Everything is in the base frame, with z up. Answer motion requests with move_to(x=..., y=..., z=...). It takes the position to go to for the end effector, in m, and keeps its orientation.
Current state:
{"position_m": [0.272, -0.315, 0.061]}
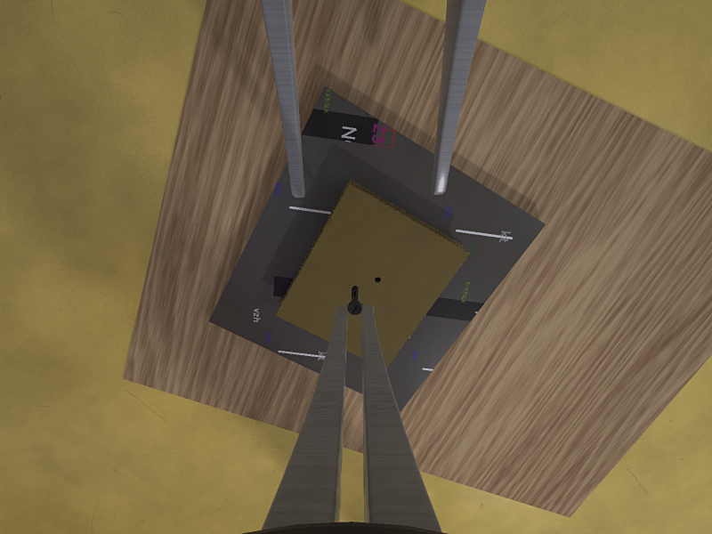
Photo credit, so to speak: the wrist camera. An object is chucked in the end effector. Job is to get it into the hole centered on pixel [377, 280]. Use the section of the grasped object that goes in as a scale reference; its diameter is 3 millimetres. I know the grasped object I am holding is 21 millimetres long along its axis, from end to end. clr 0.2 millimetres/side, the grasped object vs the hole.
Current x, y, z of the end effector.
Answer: [0.272, -0.315, 0.061]
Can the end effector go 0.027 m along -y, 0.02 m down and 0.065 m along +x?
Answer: move_to(x=0.337, y=-0.342, z=0.041)
